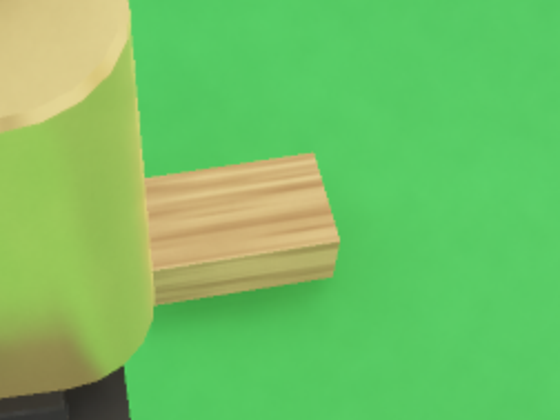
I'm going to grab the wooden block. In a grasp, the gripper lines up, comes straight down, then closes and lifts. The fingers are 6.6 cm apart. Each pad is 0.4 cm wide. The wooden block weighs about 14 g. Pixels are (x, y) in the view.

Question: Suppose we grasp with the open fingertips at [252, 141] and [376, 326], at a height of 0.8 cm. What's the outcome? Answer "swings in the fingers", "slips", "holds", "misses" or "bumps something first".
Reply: holds
